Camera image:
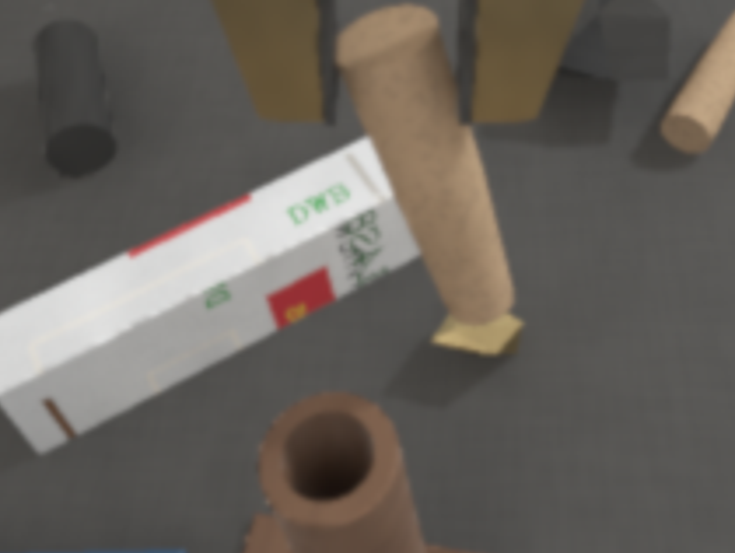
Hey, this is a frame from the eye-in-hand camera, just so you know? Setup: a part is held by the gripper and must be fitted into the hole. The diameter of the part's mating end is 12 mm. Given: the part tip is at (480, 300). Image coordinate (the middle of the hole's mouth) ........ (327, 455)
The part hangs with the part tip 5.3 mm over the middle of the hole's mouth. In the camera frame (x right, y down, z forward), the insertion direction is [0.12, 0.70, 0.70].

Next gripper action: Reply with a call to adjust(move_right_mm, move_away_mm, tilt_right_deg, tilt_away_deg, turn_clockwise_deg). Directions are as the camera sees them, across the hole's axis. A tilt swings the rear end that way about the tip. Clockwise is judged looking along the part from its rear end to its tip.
adjust(-24.9, -14.9, 8, -11, 0)
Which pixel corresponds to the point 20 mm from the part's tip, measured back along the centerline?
(443, 197)
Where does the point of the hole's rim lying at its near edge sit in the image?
(334, 501)
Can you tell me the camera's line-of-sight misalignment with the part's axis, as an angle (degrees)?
44
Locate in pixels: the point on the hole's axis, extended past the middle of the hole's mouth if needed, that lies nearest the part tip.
(320, 436)
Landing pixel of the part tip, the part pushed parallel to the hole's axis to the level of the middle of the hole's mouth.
(482, 321)
